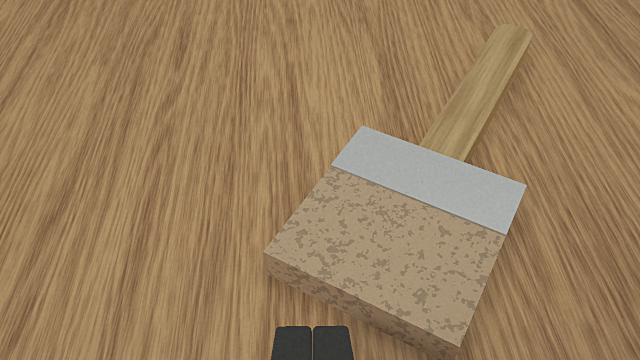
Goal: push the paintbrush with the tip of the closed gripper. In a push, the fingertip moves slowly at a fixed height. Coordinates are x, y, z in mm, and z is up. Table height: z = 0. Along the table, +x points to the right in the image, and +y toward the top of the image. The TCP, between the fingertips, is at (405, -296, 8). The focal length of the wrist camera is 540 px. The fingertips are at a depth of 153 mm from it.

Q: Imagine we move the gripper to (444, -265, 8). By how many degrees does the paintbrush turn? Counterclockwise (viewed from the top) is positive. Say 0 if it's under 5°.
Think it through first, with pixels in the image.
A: The push goes from (312, 354) to (431, 264).
In the image, it goes mostly right.
The center of mass is at (432, 174).
The push's line passes below the center of mass.
Pushing right, below the center of mass, turns it counterclockwise.
Answer: 12
